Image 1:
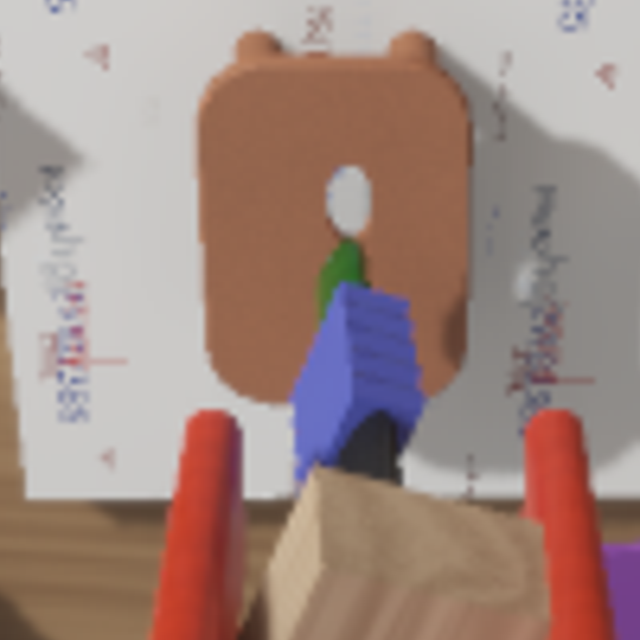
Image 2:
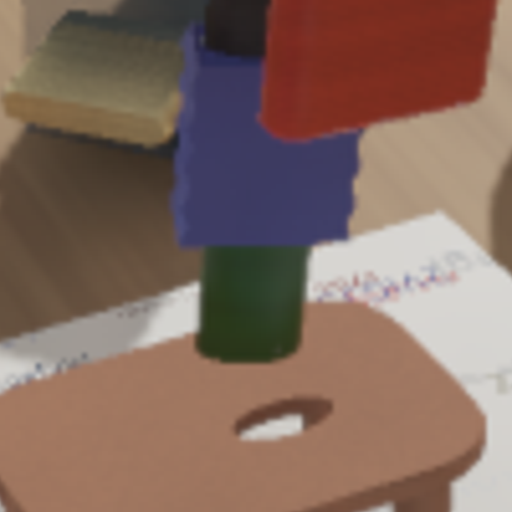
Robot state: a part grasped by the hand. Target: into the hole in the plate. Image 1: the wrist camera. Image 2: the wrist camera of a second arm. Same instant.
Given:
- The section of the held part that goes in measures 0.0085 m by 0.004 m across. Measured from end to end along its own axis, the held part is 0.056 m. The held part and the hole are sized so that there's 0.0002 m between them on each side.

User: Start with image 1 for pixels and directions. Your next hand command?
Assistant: Swing the part's back end 4° left, pivoting on its tip. Turn it 21° counterclockwise, as seen from its back end. Shift the part 0.7 mm right and 3.1 mm toward the camera. Then push it straight in.

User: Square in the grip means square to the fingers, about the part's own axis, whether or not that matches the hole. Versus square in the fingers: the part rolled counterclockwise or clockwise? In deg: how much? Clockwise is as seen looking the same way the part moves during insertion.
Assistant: 21° clockwise
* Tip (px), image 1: (340, 274)
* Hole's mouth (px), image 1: (349, 205)
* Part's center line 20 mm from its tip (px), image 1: (354, 401)
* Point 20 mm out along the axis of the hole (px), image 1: (346, 327)
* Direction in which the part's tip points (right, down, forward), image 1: [-0.08, -0.44, 0.89]
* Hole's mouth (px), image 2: (283, 417)
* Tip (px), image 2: (247, 349)
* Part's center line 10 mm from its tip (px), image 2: (257, 247)
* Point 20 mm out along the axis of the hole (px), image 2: (290, 208)
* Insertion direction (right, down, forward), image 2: [0.04, 0.73, 0.68]
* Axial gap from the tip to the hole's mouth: 7.3 mm
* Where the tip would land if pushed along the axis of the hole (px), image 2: (245, 422)
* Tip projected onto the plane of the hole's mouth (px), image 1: (341, 232)
